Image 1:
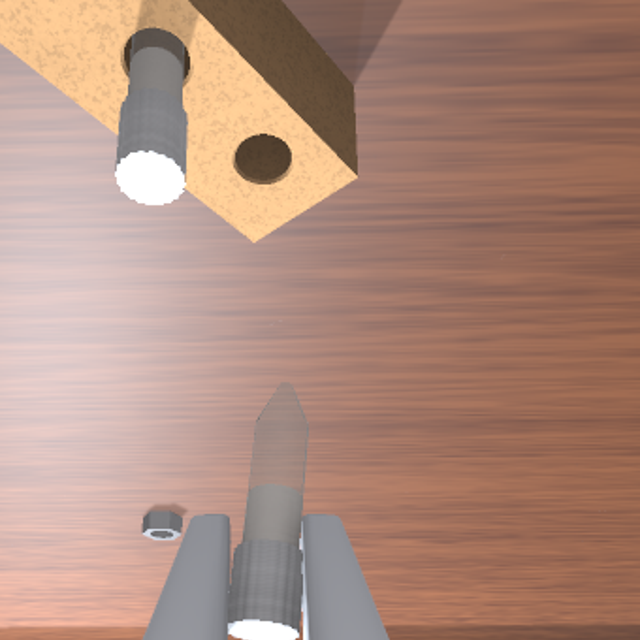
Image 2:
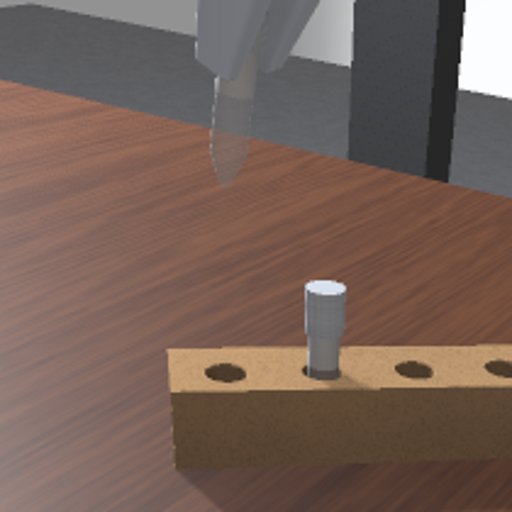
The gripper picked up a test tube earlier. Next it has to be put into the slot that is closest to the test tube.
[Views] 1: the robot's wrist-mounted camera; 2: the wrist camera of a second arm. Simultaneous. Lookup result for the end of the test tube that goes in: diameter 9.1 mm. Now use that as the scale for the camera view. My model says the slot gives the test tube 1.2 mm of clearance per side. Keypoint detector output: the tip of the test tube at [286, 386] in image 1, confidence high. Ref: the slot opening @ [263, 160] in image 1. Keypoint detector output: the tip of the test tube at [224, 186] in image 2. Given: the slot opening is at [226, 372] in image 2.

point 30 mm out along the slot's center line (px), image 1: [263, 287]
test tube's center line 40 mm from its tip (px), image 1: [265, 602]
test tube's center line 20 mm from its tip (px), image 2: [233, 102]
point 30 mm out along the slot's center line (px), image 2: [223, 269]
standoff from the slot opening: 0.0533 m
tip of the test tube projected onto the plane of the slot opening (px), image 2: [229, 381]
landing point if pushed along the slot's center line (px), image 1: [284, 143]
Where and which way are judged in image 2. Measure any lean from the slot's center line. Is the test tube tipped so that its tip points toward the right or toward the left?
Its tip points toward the left.
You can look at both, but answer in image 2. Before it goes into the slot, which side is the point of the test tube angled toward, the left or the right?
It's angled toward the left.
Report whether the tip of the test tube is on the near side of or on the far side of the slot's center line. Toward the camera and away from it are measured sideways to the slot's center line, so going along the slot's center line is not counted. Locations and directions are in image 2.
near side
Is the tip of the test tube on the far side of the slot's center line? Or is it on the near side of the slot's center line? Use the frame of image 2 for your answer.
near side
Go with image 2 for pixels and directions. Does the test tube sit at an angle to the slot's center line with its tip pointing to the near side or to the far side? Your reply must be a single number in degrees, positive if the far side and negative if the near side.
-1
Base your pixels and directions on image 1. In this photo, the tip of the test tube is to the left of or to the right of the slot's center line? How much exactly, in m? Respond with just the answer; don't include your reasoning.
right, 0.0041 m
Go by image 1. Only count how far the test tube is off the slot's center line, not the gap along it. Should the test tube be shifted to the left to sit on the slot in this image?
Yes
